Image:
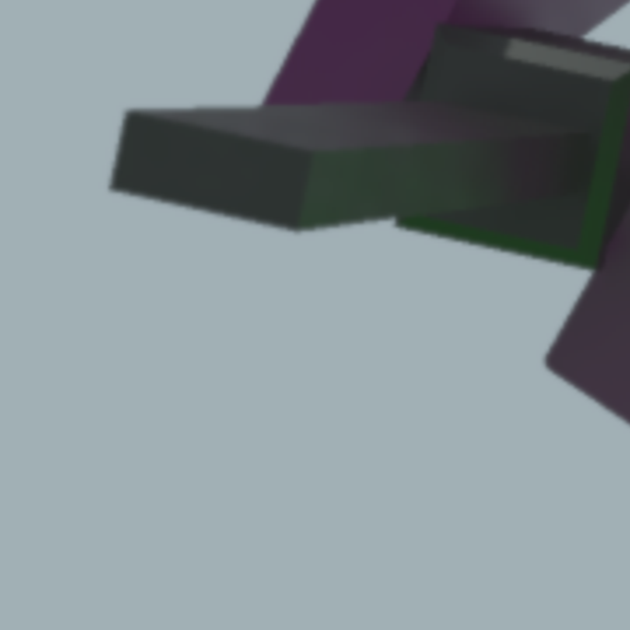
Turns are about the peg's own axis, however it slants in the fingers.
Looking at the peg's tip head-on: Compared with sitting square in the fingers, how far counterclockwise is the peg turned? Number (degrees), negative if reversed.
21
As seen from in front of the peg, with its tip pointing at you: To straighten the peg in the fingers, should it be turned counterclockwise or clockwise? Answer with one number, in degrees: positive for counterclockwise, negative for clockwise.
-21
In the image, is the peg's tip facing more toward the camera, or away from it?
Toward
